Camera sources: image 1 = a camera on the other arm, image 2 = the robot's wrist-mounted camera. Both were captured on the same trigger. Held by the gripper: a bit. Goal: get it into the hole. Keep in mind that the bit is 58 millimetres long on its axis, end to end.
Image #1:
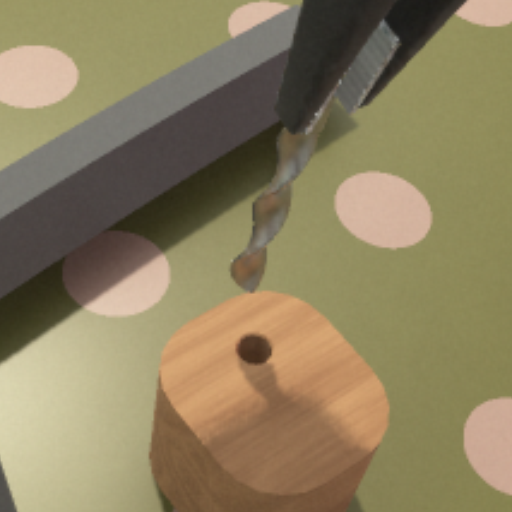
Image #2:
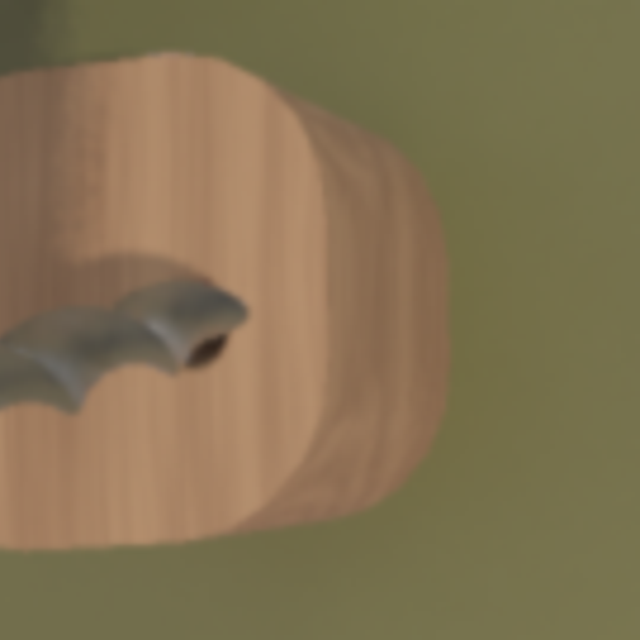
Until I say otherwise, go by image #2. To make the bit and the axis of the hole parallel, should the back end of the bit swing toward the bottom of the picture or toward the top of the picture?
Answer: Up
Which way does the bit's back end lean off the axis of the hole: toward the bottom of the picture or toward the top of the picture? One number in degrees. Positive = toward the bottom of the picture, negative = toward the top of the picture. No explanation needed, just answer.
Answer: +9
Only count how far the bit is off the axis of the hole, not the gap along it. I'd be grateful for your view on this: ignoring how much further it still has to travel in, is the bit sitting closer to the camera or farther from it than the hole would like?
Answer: closer
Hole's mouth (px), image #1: [255, 348]
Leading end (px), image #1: [242, 281]
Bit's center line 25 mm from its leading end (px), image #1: [289, 161]
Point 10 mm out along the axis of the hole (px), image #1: [263, 312]
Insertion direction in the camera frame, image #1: [-0.04, 0.42, 0.91]
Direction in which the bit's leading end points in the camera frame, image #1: [-0.17, 0.49, 0.86]
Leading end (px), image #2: [210, 316]
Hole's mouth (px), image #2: [189, 323]
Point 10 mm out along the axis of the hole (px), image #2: [126, 315]
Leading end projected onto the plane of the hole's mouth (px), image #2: [273, 324]
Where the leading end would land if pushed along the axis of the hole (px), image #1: [234, 321]
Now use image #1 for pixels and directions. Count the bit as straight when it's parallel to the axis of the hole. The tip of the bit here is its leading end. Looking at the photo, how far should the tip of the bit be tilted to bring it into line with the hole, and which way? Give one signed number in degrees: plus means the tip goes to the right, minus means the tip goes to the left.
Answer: 7°
